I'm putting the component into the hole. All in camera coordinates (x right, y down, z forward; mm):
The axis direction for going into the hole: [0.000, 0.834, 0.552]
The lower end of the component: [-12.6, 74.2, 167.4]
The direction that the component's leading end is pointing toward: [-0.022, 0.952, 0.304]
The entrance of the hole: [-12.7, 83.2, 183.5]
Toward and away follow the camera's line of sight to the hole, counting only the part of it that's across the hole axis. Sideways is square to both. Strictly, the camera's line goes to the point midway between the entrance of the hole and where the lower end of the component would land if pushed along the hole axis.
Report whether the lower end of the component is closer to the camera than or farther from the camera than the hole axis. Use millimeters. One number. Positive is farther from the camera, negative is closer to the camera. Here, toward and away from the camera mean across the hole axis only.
-8.4
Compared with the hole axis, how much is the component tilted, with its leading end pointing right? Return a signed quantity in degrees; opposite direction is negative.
-3
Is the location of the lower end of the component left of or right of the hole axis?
Left
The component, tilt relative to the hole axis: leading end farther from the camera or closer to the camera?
Closer
